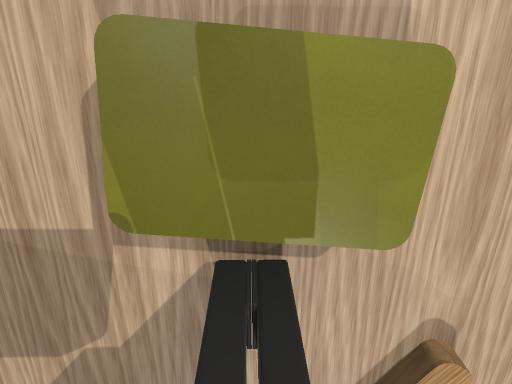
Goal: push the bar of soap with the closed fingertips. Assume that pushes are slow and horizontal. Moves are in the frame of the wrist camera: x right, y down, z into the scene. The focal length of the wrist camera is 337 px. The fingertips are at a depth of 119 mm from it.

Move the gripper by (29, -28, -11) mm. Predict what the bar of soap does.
It slides, and turns counterclockwise by about 20° (seen from above).

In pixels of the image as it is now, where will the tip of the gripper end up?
(339, 199)

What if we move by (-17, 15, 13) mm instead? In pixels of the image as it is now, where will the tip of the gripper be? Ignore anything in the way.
(208, 309)
